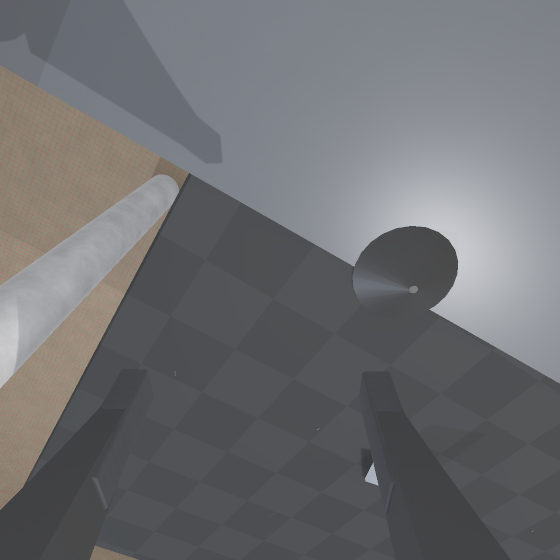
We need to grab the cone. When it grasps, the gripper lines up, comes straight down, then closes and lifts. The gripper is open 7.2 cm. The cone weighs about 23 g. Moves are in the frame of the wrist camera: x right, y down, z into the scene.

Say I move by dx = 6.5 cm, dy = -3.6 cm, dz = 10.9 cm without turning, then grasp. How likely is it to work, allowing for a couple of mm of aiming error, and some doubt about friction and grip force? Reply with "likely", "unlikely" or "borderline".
unlikely

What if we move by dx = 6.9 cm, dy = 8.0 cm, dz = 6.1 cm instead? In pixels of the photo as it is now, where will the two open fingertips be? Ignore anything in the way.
[327, 505] and [468, 507]

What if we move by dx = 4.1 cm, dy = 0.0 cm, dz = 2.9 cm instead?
[271, 364] and [441, 365]

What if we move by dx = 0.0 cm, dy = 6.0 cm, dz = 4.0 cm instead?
[182, 491] and [340, 493]
